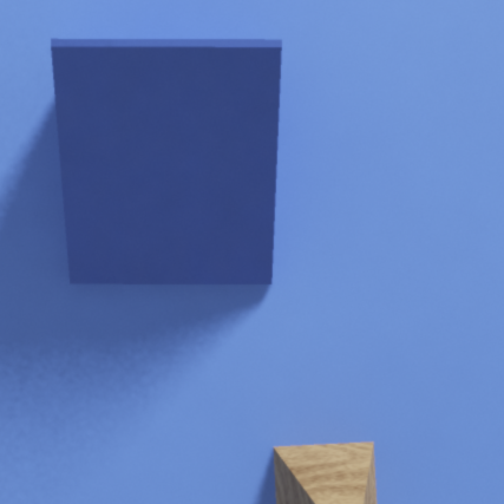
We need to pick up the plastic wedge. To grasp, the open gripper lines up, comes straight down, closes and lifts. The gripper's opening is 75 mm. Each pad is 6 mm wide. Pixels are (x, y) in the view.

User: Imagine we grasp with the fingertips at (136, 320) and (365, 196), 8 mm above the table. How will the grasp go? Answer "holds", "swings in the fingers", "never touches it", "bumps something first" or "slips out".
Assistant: slips out
